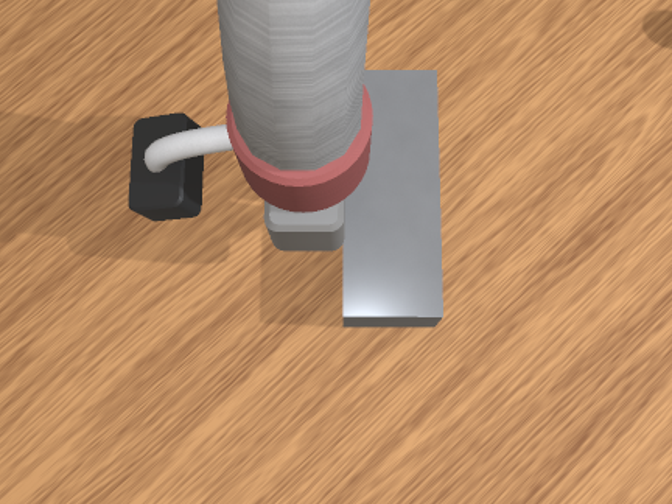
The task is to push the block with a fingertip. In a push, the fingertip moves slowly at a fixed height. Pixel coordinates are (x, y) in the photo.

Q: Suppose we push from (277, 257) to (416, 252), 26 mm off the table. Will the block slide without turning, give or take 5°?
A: No.
